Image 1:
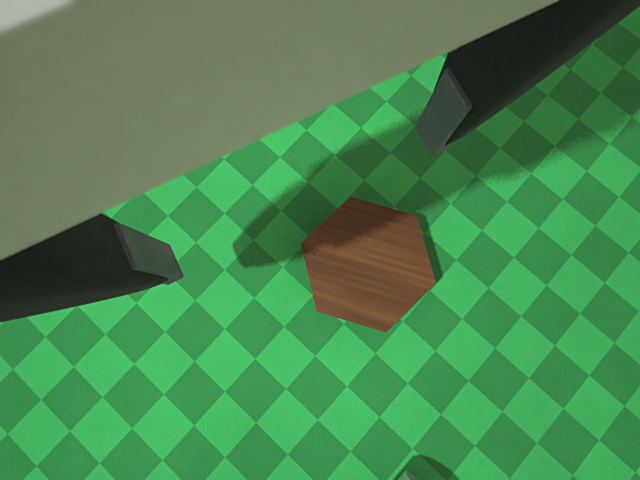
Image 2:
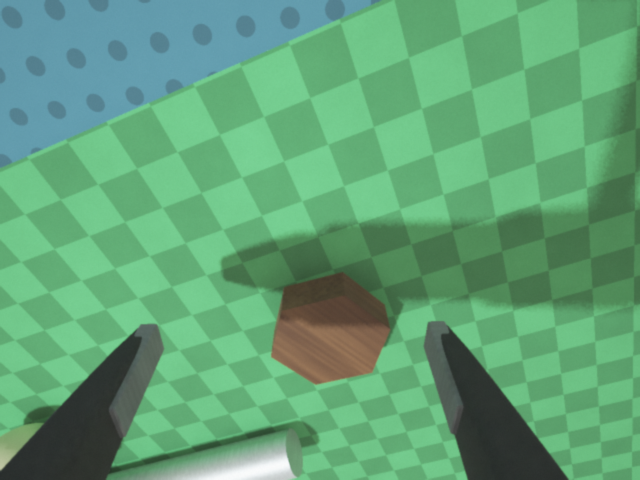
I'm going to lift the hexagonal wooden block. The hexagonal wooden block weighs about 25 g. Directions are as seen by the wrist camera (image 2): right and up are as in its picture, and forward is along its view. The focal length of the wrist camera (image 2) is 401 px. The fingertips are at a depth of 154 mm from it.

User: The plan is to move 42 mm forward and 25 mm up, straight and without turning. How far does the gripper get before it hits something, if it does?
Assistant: About 44 mm

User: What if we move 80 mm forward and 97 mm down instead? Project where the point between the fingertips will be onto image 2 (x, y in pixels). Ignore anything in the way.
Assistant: (302, 469)

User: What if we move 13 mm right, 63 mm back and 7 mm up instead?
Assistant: (330, 373)

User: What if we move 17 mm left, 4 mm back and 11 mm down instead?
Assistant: (247, 368)

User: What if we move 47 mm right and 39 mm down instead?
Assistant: (415, 436)

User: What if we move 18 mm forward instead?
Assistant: (296, 325)

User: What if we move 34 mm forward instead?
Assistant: (298, 318)

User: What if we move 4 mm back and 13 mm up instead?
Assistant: (292, 302)
